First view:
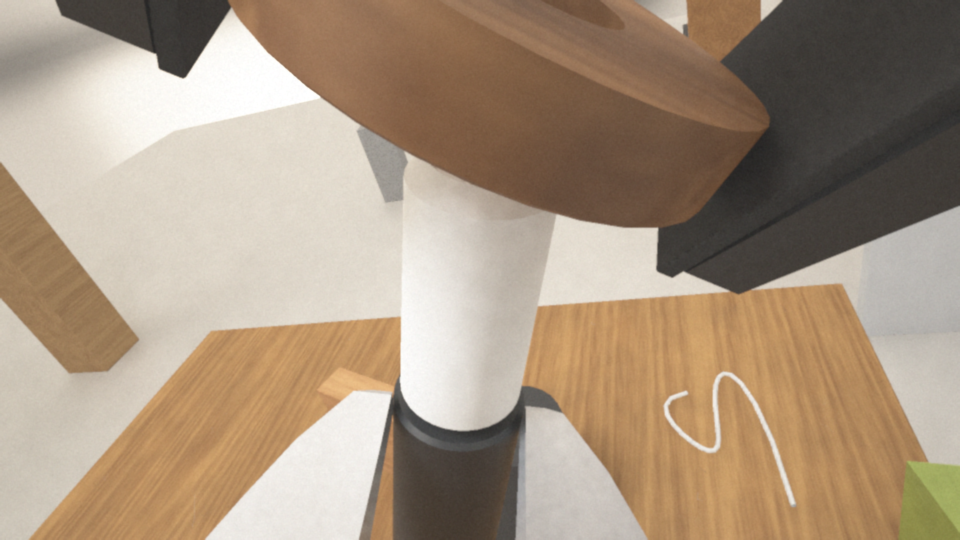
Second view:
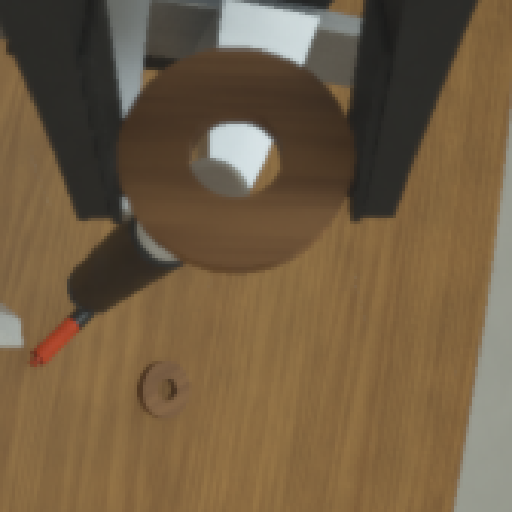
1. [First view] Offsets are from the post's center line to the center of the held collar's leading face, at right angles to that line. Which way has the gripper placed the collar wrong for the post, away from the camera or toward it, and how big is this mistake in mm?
Toward the camera, 3.0 mm.
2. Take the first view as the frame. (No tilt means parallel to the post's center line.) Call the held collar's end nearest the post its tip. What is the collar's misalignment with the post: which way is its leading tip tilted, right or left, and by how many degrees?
Left, 19 degrees
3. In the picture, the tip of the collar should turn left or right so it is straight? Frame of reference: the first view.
right
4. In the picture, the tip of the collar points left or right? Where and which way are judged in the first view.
left
